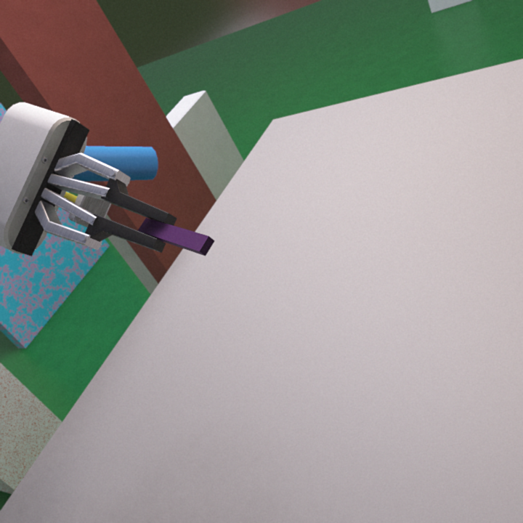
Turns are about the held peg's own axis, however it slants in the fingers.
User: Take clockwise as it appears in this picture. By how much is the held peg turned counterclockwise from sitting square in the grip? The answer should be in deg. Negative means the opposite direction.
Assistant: -10
